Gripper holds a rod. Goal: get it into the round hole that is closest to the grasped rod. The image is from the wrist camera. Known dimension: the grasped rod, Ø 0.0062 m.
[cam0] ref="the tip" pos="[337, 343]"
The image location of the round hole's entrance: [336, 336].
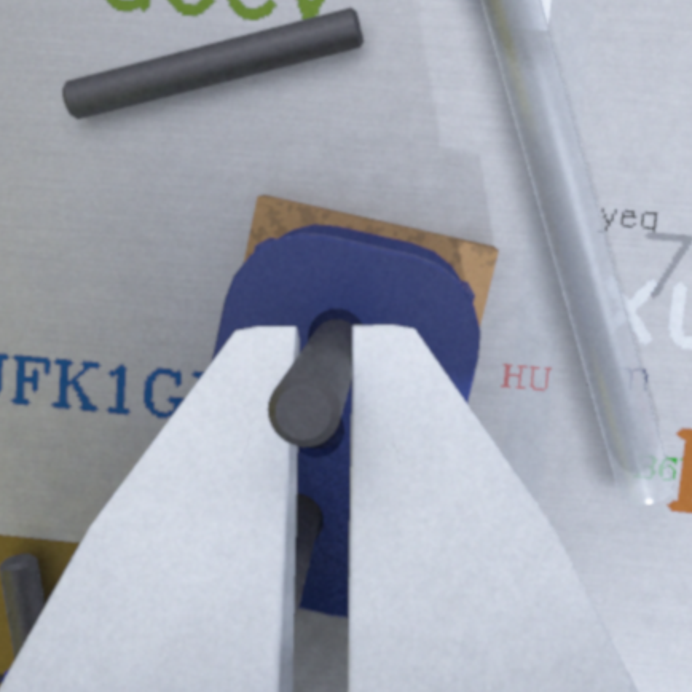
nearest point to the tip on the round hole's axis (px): [335, 340]

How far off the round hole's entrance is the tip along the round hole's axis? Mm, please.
Can't tell exactly from nearly end-on: roughly 0 to 13 mm. A look from the side would help.

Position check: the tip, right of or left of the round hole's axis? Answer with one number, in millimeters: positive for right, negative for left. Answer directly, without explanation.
+0.2

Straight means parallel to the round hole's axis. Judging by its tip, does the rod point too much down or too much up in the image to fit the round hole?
down

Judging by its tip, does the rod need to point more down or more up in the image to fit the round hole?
up

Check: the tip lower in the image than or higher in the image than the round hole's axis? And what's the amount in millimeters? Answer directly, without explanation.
0.4 mm lower
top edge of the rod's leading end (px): [337, 325]
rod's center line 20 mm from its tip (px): [326, 365]
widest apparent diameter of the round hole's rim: 58 px
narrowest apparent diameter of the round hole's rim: 57 px
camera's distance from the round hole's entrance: 13.8 cm
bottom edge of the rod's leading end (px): [336, 361]
